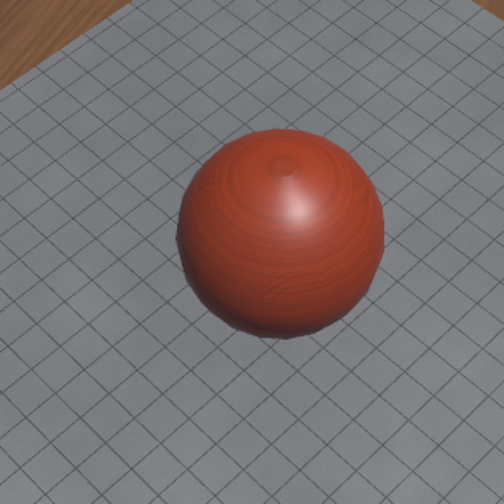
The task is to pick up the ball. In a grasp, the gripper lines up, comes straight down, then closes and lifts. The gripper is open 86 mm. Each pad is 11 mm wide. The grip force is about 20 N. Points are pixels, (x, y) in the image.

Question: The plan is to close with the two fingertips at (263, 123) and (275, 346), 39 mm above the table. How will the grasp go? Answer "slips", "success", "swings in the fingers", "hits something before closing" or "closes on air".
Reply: success
